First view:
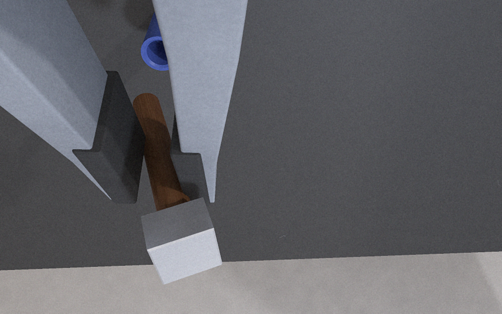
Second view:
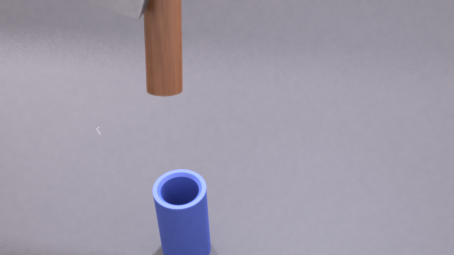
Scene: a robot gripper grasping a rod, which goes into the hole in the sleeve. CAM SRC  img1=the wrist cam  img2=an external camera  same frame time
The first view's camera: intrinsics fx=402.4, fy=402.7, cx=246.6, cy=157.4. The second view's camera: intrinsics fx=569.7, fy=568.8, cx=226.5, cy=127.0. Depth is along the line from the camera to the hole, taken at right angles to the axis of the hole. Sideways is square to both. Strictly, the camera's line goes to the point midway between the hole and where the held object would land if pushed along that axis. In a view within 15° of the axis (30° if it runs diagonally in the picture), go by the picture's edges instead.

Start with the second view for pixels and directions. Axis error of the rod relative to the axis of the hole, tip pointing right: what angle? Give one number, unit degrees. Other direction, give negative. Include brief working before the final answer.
Tip at [164, 90]
20 mm back along its center line: [162, 24]
If it were straight, that would be at [157, 33]
The difference has a component of 6.4 px right
At about 3.56 px/mm, that's 6.4 / 3.56 = 1.8 mm
Its rear end leans asin(1.8 / 20) = 5° that way, so its tip points left
So: -5
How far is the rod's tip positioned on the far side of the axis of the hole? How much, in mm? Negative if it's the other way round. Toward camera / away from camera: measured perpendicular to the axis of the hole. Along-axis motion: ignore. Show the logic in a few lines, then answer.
The second view: tip at [164, 90], hole at [179, 188]
The first view: tip at [146, 104], hole at [160, 54]
Let g be the gap along the axis, d the offset away from the second view's camera, and s the offset to the right in the second view
s ≈ -0.9 mm
In the second view it looks 29.8 mm out along the axis: 0.68 g + 0.73 d = 29.8
In the first view it looks 21.1 mm out along the axis: 0.52 g - 0.58 d + 0.62 s = 21.1
Solving: g = 42.8 mm, d = 1.0 mm
So: 1.0
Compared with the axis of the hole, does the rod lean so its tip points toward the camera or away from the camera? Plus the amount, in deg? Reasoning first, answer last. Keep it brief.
If it were straight, the rod would be seen about 53° from end-on
It's seen about 71° from end-on
Its rear end leans 71 - 53 = 18° away from the camera, so its tip points toward the camera
So: toward, 18 degrees
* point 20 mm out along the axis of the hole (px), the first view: [153, 76]
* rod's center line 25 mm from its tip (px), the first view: [156, 141]
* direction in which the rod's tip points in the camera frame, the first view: [-0.32, -0.64, 0.70]
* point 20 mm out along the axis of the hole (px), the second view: [174, 146]
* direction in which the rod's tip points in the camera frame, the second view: [-0.02, 0.92, 0.39]
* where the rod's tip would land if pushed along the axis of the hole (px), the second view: [176, 186]
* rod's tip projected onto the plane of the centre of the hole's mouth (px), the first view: [161, 51]
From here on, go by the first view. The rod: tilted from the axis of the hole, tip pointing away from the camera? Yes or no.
yes
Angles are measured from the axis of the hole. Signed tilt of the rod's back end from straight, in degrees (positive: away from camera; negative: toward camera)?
-8°
